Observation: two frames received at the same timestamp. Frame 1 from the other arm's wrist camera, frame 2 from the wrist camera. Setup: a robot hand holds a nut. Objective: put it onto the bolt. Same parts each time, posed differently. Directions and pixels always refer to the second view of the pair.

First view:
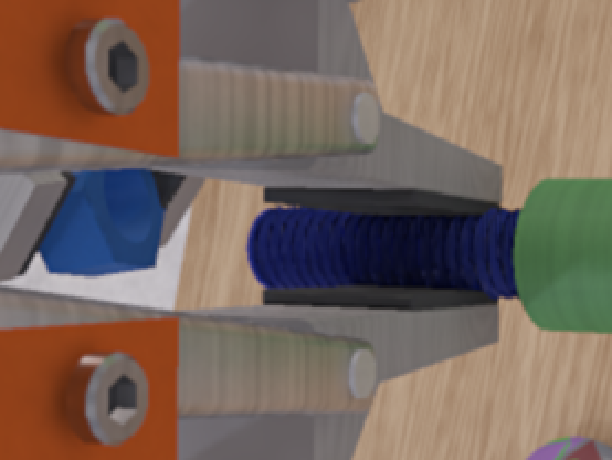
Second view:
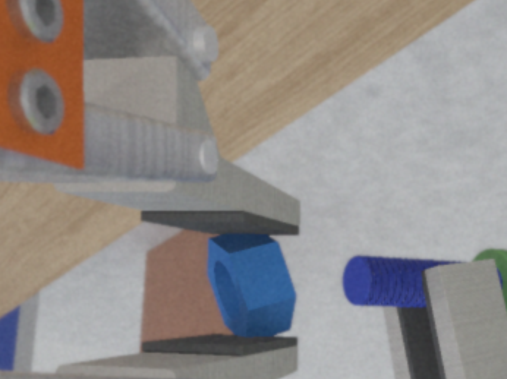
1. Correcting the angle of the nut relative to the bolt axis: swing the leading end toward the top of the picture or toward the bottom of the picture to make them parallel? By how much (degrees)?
17° down
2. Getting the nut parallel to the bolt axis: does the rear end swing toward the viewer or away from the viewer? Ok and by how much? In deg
7° toward
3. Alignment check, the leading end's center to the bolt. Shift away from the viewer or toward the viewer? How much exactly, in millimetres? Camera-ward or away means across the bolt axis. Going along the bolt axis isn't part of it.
7 mm away
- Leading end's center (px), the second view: (274, 278)
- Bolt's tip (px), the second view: (354, 280)

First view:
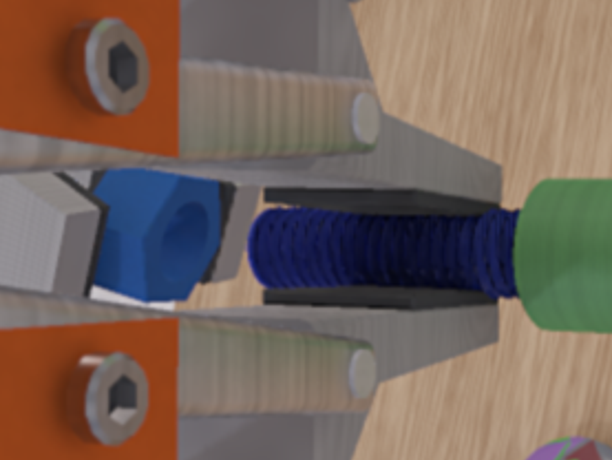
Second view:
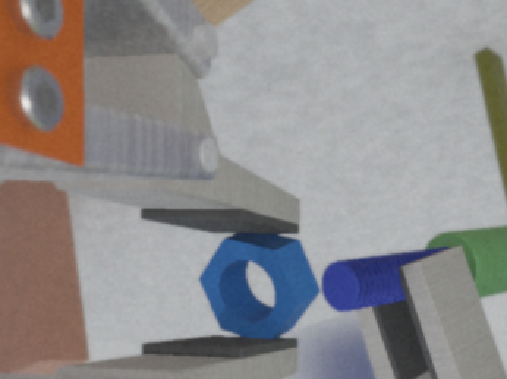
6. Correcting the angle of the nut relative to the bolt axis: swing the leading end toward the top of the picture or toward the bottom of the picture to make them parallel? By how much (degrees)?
11° down
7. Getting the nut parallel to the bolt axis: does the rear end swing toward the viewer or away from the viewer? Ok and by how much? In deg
17° away
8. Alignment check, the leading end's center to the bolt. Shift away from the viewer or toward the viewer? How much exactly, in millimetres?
0 mm
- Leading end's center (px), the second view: (273, 278)
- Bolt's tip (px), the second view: (338, 287)

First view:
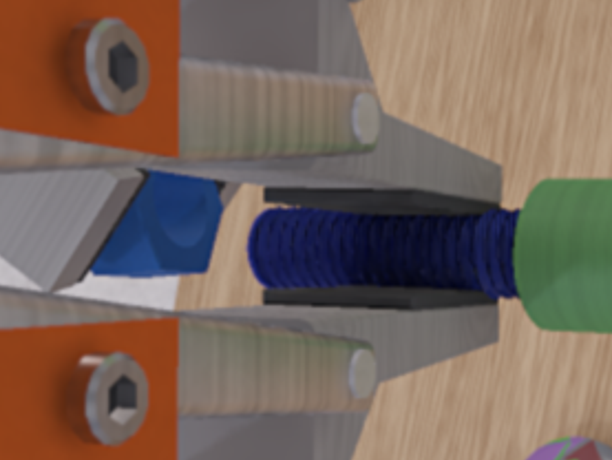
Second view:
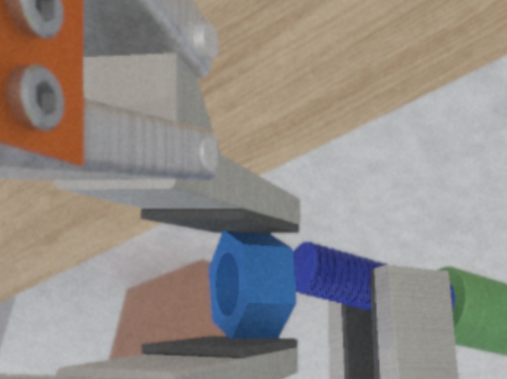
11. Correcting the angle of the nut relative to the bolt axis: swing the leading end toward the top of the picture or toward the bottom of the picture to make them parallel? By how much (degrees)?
11° down
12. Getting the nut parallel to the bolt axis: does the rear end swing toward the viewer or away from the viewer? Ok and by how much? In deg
3° toward
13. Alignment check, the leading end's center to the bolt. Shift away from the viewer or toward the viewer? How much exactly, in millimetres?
8 mm away
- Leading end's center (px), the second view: (274, 285)
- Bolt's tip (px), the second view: (300, 266)

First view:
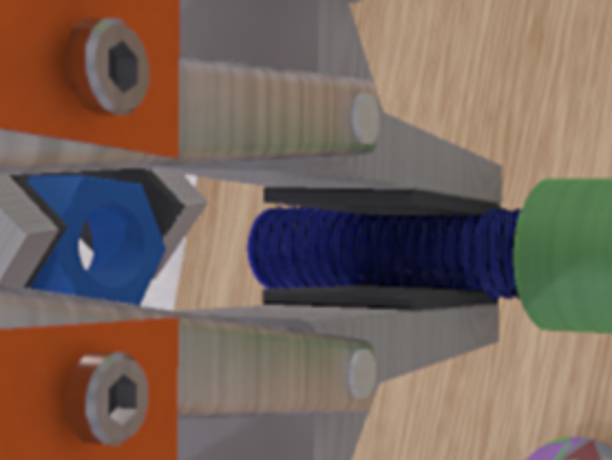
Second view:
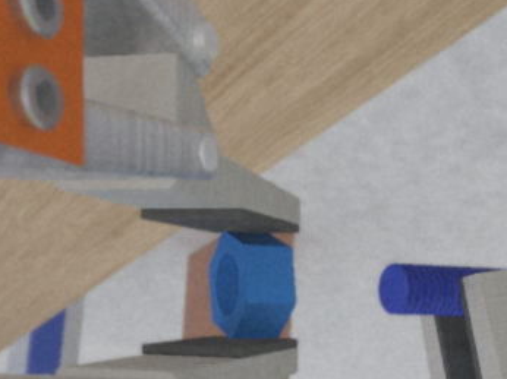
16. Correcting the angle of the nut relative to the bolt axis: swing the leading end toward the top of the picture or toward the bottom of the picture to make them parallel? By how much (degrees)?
0°
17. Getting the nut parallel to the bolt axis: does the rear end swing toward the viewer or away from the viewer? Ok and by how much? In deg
0°
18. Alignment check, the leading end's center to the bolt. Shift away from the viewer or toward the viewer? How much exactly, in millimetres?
0 mm
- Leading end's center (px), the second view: (274, 285)
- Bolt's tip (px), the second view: (391, 288)

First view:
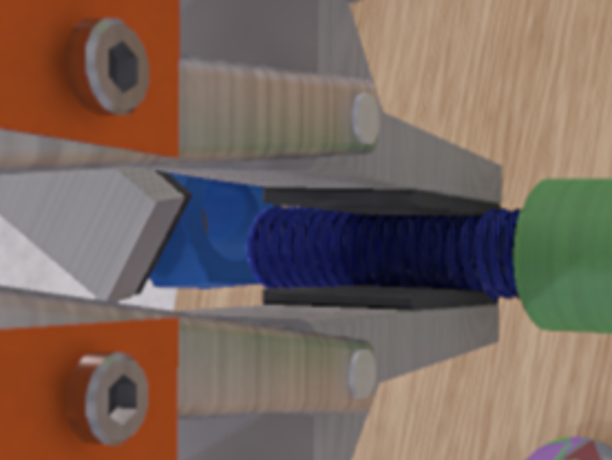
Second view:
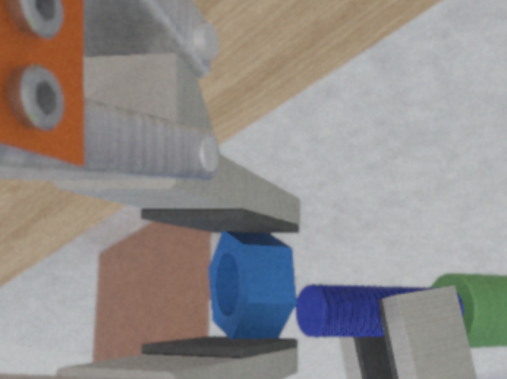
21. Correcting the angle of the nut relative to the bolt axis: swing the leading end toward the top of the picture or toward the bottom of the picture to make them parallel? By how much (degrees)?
0°
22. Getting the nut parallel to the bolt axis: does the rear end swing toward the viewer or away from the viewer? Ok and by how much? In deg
6° toward
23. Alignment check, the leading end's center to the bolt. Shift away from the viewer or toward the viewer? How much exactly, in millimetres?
4 mm away
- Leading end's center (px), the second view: (274, 285)
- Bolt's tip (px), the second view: (308, 310)
